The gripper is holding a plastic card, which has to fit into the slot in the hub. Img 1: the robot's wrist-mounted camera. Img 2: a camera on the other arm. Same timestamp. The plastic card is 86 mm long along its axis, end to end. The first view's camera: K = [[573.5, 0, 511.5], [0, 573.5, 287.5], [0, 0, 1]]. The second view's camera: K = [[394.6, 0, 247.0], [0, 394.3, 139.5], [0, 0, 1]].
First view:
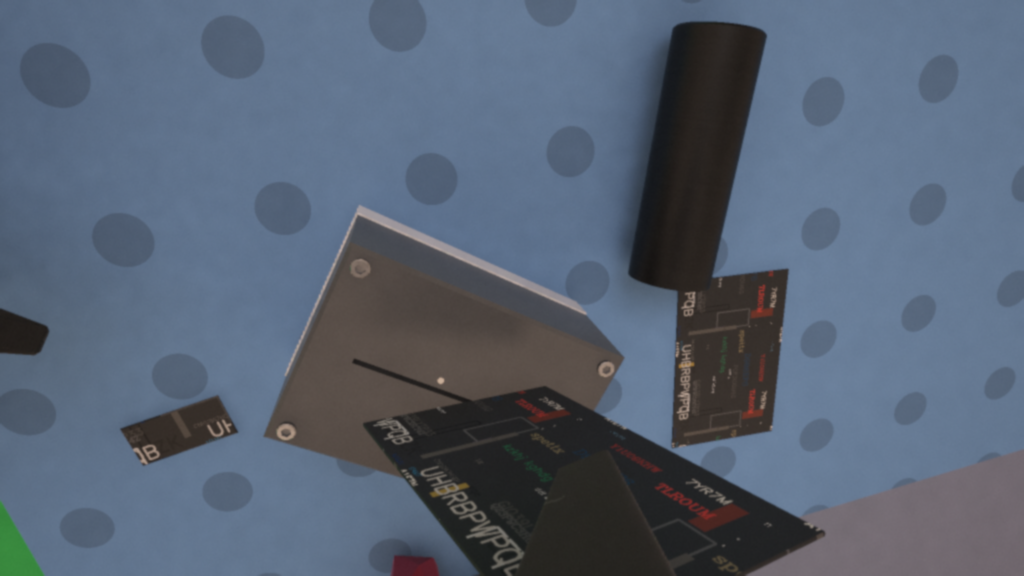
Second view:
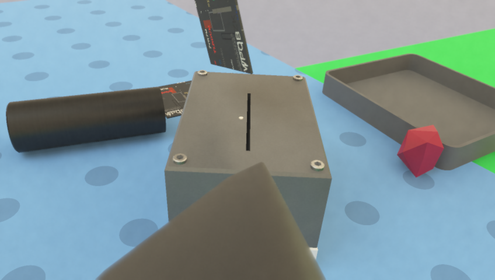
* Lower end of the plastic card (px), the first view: (461, 404)
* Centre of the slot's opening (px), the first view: (435, 390)
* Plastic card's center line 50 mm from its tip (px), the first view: (567, 482)
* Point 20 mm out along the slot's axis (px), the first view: (441, 423)
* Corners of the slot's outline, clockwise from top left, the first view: (356, 358), (510, 414), (508, 418), (353, 363)
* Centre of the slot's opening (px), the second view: (248, 118)
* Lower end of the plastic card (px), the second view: (229, 68)
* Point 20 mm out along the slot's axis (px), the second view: (250, 81)
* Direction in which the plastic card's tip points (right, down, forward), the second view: [0.22, 0.91, 0.34]
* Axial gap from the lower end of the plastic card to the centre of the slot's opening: 25.5 mm
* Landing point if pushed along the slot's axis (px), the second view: (227, 116)
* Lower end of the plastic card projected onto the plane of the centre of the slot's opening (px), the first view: (452, 363)

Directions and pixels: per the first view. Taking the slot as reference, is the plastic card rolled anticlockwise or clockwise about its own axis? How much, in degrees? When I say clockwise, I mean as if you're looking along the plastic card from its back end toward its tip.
Anticlockwise, 25°

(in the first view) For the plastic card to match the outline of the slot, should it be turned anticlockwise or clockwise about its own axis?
Clockwise

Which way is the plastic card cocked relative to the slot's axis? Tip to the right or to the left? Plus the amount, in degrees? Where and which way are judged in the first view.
Left, 19°

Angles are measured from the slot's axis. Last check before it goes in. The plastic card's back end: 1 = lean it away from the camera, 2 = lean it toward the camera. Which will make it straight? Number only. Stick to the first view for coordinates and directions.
1

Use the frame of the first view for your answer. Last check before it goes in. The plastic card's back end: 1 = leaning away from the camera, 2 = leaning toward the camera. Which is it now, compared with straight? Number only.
2

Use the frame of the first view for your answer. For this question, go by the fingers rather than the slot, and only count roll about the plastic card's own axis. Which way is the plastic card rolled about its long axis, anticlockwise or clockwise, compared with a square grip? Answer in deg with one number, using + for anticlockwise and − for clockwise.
-30

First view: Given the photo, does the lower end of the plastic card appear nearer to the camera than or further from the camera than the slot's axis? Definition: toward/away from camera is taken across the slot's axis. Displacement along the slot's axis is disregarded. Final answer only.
Nearer

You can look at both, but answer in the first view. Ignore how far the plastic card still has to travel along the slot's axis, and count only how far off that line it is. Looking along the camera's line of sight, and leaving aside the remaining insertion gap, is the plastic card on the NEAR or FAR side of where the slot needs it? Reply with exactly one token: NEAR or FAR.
NEAR

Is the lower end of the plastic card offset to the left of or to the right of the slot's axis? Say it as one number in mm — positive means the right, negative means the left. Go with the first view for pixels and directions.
6.5

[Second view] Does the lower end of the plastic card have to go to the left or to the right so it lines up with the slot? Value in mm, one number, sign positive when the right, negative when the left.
10.2

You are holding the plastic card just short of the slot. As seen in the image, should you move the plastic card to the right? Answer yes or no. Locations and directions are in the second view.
Yes
